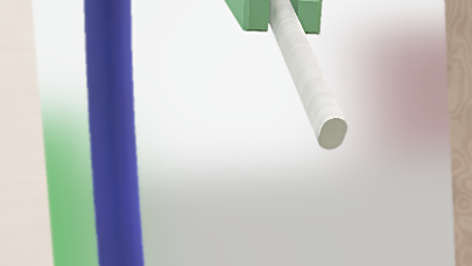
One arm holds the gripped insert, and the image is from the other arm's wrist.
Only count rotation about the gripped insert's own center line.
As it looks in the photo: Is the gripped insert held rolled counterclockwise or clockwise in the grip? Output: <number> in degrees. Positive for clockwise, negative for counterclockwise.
13

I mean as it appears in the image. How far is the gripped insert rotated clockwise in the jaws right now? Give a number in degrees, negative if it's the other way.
13

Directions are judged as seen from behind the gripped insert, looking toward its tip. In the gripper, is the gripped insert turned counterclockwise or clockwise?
counterclockwise

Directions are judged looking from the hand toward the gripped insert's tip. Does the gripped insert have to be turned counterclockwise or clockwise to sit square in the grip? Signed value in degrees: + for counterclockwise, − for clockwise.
-13
